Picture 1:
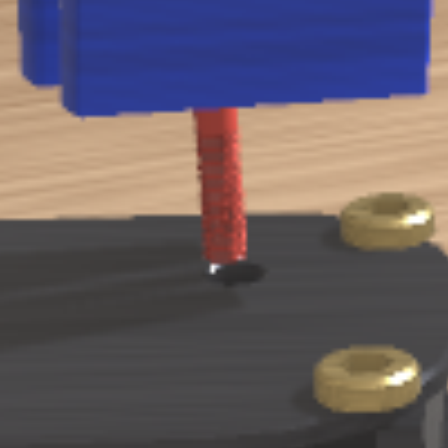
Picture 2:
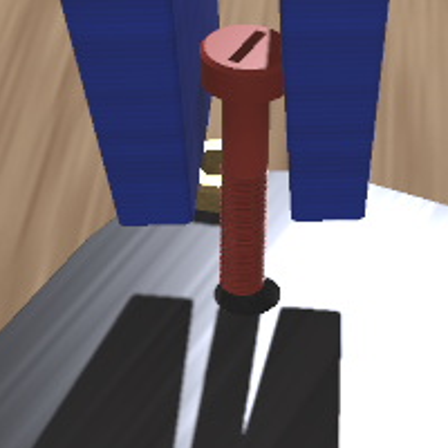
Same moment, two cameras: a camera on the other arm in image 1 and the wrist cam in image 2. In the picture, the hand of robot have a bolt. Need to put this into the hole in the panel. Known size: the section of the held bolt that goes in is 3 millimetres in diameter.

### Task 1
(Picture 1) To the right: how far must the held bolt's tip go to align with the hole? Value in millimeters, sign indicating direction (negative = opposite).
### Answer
+0.5
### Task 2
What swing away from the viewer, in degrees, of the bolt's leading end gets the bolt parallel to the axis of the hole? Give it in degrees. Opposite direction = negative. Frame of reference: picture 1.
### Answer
-1
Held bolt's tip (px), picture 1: (226, 255)
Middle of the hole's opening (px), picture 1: (235, 274)
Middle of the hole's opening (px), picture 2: (247, 293)
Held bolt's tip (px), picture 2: (242, 282)
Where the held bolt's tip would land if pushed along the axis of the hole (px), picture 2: (242, 297)
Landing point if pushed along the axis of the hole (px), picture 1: (227, 273)
